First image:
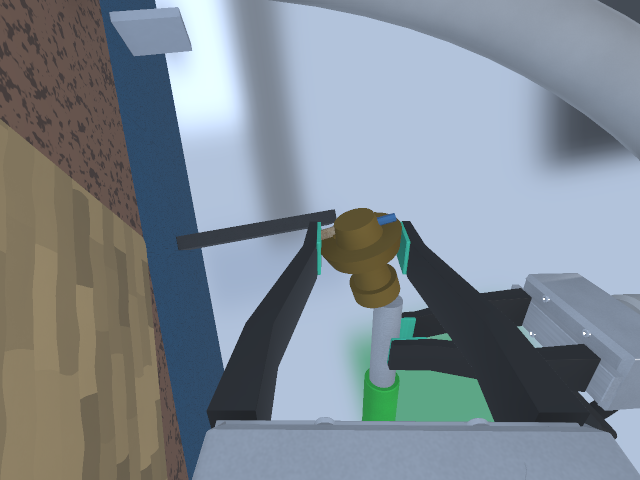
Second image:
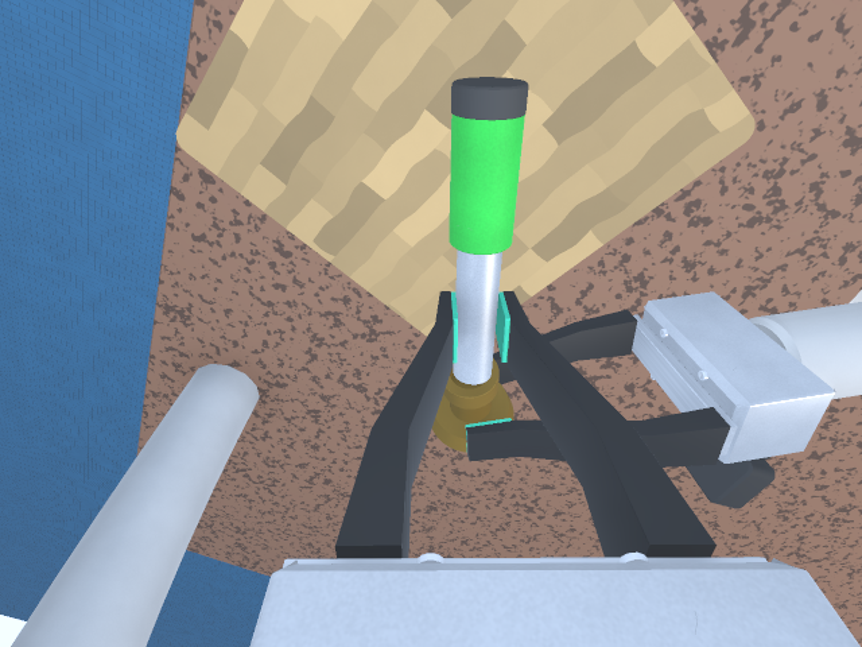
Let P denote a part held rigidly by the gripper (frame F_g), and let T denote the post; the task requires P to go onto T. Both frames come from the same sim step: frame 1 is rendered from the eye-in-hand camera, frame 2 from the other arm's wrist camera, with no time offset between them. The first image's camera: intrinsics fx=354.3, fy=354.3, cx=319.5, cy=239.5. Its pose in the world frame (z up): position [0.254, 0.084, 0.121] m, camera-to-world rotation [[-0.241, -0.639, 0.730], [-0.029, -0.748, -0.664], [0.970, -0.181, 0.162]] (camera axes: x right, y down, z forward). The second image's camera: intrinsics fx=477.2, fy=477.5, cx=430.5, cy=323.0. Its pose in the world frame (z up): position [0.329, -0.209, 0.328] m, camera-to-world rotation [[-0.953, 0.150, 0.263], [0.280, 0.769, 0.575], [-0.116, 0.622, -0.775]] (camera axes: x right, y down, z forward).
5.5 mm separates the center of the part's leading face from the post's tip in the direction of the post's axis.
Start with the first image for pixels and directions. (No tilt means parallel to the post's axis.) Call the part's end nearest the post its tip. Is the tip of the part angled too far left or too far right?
Too far right
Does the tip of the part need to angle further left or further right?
Further left
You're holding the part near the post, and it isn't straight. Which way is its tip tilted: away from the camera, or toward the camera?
away
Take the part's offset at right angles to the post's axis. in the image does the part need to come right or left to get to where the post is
right
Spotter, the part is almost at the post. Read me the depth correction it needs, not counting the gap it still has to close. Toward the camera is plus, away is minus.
-1.5 mm
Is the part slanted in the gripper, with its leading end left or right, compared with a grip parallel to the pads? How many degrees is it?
17° right
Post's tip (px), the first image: (388,299)
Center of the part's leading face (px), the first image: (376,291)
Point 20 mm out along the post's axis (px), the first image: (391,268)
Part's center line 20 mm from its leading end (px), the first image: (368,263)
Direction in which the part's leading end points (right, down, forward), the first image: [0.31, 0.80, 0.51]
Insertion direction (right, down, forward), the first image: [0.01, 0.90, 0.43]
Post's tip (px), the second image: (472,371)
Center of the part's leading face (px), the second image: (469,371)
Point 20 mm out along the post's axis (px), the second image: (470,406)
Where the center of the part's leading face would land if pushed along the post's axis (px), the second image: (469,361)
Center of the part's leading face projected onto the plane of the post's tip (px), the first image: (376,299)
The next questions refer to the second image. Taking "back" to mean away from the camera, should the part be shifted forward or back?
forward
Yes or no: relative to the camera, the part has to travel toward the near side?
Yes
